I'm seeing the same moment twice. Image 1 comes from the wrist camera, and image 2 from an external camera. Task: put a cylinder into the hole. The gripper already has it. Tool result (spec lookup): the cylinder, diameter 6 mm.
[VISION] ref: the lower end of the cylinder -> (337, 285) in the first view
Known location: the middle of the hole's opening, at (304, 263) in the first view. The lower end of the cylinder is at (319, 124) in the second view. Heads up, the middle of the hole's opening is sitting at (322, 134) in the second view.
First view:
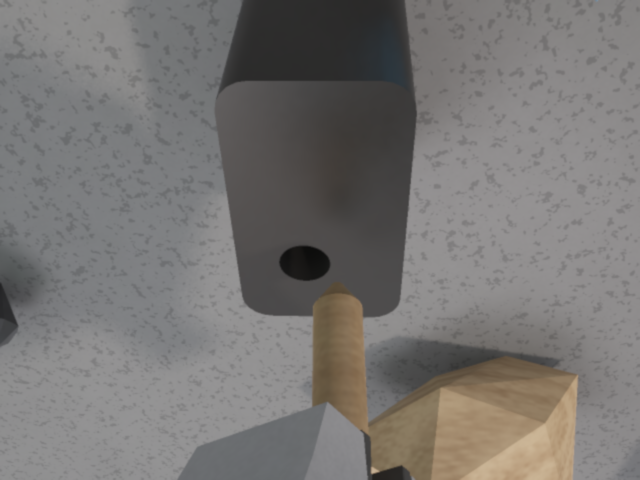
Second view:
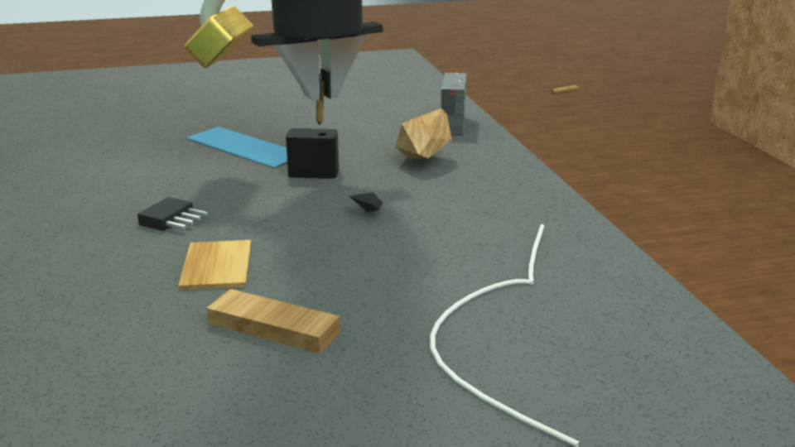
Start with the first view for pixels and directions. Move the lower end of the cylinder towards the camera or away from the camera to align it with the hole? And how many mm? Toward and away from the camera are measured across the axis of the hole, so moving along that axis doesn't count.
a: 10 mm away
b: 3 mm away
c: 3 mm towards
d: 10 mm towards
b

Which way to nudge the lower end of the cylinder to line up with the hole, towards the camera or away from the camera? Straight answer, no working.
Away

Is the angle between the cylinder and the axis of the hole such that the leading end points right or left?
Left

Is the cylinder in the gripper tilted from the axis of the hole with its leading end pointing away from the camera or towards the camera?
Towards
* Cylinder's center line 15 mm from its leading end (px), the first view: (339, 392)
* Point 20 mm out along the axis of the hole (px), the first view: (294, 390)
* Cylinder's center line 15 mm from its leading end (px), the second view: (319, 106)
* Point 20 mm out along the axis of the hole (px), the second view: (321, 110)
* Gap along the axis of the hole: 6 mm
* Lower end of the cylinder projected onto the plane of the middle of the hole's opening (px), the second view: (319, 132)
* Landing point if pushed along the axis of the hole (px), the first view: (338, 249)

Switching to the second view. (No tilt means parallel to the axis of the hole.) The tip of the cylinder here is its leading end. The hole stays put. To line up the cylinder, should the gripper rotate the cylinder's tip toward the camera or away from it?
Rotate the tip 2° away from the camera.

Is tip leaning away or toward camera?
toward
